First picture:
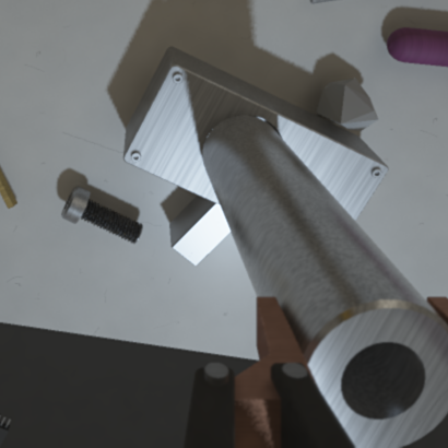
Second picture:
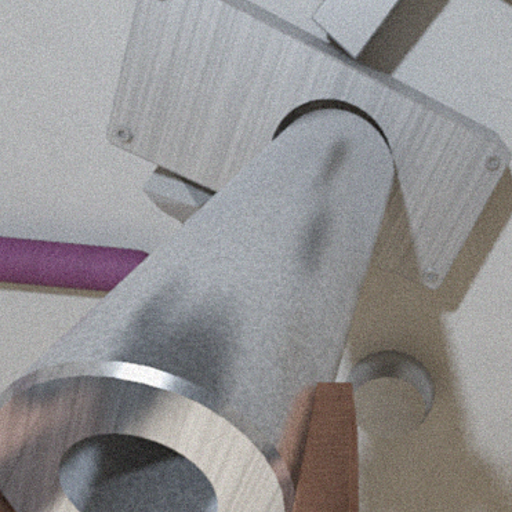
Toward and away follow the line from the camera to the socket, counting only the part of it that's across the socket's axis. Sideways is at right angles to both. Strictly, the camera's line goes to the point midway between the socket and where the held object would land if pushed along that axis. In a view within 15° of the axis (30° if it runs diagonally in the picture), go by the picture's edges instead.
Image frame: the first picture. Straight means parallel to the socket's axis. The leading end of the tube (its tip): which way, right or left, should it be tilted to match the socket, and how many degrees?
Right, 4.4°
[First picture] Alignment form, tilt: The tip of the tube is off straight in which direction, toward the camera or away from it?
The tip is off straight by 2.7° away from the camera.
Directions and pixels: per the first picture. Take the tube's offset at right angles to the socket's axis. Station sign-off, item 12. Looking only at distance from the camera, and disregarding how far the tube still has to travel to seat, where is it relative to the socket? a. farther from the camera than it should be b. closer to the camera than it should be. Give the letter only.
b
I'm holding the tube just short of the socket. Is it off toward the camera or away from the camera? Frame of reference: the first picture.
It's off toward the camera.
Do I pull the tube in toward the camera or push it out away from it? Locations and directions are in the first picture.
Push it out away from the camera, 1.9 mm.
